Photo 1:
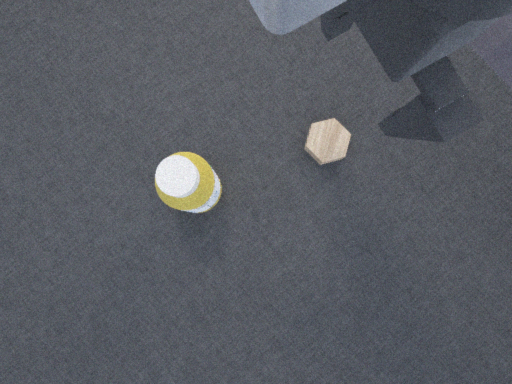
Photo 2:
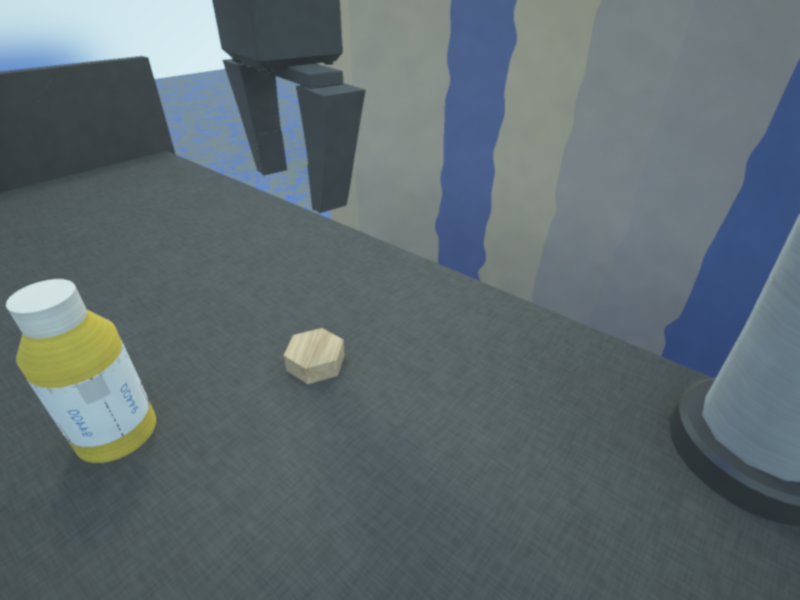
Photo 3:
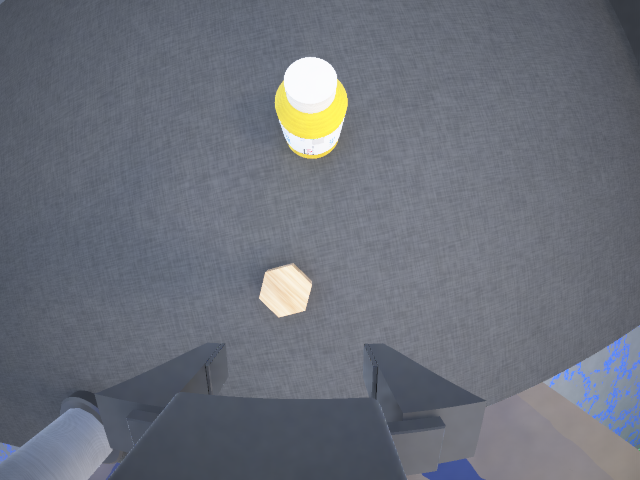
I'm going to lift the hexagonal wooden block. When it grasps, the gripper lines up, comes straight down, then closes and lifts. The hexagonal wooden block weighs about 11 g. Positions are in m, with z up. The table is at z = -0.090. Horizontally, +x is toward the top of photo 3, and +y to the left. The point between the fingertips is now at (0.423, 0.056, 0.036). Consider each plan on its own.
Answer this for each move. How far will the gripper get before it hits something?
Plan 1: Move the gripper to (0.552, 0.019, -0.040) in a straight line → About 0.130 m
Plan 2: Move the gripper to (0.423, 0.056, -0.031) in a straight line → All the way
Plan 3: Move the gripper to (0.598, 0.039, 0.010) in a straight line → All the way
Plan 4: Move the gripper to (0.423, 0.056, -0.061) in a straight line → All the way
